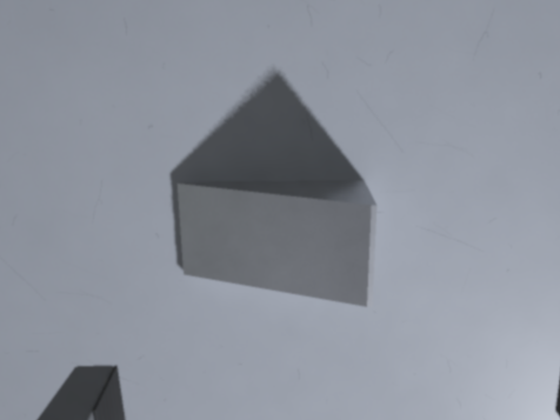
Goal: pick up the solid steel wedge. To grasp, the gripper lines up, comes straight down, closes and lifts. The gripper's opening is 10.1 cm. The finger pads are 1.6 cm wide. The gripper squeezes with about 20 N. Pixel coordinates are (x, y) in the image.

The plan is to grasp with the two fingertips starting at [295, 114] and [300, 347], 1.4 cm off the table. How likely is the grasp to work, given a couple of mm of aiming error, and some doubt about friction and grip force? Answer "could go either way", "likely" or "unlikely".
likely
